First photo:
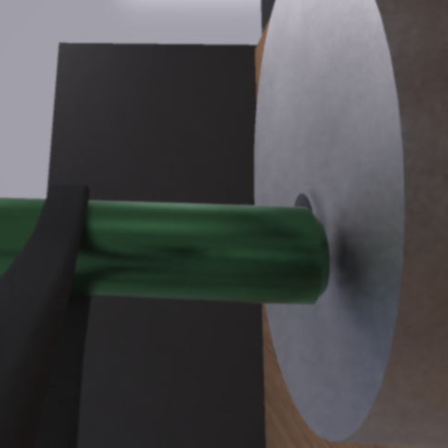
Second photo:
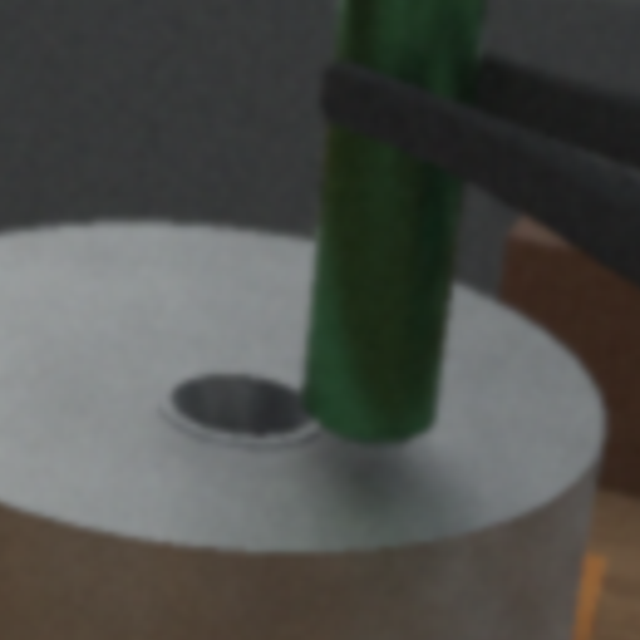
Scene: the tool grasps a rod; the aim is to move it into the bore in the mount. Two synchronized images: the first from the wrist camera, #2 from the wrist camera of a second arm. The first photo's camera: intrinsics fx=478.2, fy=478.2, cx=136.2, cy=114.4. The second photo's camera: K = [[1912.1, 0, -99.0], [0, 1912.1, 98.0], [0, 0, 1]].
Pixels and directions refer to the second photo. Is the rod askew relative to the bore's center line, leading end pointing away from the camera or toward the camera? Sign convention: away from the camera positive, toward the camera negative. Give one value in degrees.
0

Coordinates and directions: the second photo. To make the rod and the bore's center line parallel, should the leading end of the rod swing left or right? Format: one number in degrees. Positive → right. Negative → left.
0

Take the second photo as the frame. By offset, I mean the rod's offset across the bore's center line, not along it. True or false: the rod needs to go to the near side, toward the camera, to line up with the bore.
False

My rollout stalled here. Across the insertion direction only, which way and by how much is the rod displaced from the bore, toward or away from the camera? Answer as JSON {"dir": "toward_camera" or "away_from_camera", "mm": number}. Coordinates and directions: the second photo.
{"dir": "toward_camera", "mm": 5.3}

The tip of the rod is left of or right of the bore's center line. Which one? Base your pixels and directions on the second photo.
right

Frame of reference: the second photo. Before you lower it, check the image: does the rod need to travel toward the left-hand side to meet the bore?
Yes

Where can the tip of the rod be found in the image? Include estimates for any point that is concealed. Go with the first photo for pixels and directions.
(317, 255)

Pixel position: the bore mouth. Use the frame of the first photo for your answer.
(303, 237)

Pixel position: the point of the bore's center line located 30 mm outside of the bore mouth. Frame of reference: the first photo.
(169, 233)

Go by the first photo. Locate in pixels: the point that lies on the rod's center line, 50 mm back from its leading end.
(57, 245)

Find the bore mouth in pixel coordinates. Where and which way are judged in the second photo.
(242, 404)

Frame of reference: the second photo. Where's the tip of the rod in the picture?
(366, 422)

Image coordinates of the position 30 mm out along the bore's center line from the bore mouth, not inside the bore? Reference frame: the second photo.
(260, 200)

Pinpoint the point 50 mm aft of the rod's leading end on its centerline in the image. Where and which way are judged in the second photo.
(405, 62)

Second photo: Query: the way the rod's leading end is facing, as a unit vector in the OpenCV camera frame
[-0.03, 0.96, 0.29]

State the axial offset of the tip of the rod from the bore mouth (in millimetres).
2.2 mm

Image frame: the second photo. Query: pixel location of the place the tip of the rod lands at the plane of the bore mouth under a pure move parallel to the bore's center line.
(364, 437)

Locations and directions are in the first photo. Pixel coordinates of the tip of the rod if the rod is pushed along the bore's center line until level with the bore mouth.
(329, 255)

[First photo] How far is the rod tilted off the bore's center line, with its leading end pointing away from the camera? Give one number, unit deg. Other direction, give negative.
0

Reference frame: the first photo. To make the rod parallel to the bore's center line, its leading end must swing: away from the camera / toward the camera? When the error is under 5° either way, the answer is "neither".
neither
